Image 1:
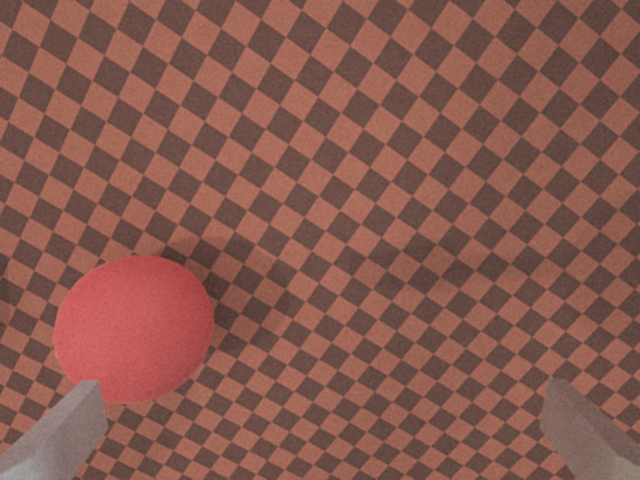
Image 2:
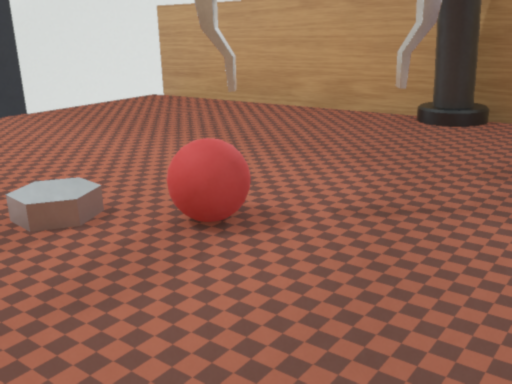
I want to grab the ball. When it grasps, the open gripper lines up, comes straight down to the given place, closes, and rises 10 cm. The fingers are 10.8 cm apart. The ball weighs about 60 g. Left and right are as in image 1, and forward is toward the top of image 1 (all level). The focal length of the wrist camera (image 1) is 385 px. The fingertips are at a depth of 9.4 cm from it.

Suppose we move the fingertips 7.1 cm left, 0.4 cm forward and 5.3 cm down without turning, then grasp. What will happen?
It's held firmly, and lifts cleanly.
